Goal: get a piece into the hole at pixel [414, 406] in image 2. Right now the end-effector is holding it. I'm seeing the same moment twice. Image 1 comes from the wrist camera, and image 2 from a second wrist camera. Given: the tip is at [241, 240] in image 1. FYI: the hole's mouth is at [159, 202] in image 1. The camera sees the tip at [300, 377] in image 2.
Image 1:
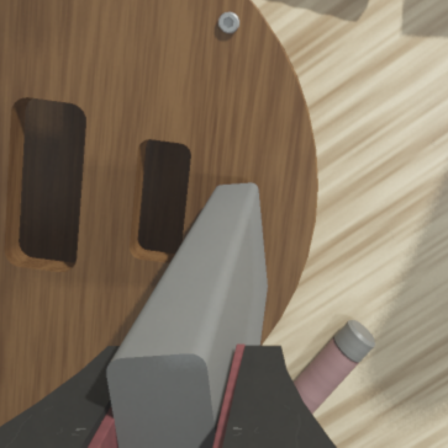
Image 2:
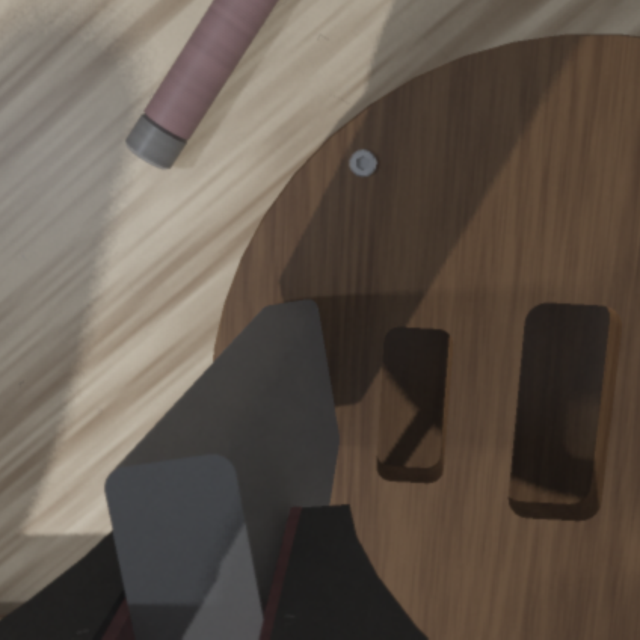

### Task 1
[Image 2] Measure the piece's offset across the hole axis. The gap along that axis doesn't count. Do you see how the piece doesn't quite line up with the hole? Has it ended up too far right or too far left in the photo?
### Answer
It's ended up too far left.
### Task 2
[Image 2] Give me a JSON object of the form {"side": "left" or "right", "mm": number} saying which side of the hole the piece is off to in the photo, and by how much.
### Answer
{"side": "left", "mm": 22}
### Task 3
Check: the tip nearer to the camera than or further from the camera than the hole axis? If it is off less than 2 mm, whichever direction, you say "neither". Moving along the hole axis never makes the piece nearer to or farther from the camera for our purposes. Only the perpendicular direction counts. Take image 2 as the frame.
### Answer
Nearer
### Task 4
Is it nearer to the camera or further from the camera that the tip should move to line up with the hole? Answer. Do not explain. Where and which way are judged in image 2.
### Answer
Further
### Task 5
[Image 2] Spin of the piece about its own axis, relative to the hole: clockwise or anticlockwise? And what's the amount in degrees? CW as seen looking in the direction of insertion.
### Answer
Anticlockwise, 12 deg
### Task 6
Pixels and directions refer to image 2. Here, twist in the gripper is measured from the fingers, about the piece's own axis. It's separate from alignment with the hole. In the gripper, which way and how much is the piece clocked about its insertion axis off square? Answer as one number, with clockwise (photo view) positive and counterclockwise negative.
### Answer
-4°
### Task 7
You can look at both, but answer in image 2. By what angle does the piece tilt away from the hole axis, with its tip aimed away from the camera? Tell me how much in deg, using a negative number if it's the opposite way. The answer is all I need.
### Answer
2
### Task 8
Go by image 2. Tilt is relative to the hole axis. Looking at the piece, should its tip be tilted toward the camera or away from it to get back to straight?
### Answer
toward
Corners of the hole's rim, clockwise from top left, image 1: [139, 137], [192, 144], [179, 264], [128, 257]
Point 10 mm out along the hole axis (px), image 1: [148, 212]
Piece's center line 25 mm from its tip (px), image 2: [281, 424]
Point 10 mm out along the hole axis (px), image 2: [417, 426]
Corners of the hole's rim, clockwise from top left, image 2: [384, 325], [454, 329], [442, 484], [375, 480]
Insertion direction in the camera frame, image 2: [0.00, -0.16, 0.99]
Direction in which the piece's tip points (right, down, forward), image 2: [0.01, -0.11, 0.99]
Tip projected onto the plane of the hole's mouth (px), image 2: [302, 371]
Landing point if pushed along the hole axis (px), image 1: [243, 235]
